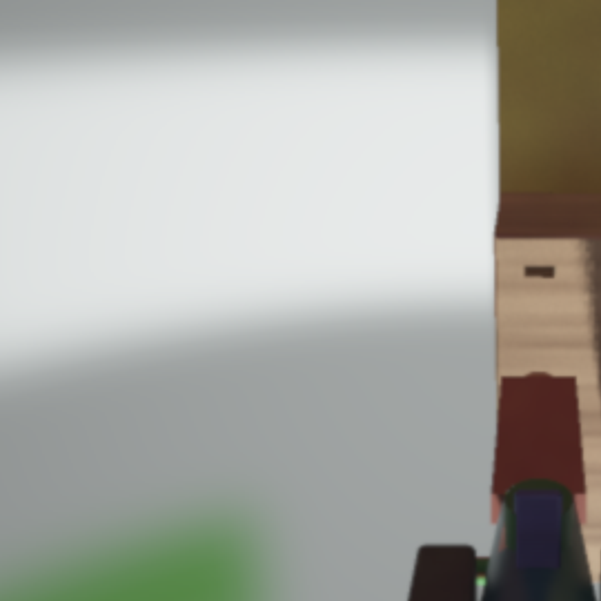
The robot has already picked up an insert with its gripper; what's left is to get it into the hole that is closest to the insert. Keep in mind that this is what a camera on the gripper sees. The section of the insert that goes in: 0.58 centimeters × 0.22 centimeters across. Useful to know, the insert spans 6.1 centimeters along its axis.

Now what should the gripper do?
Move the insert 7 mm nearer to the camera. Then slide it straight in.
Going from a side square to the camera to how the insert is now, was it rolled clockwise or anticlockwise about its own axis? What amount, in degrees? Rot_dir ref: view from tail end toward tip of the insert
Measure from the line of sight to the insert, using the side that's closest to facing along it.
0°
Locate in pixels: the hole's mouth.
(539, 271)
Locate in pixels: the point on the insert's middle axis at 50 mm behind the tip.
(538, 587)
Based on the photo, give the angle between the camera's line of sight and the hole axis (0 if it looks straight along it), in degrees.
22°
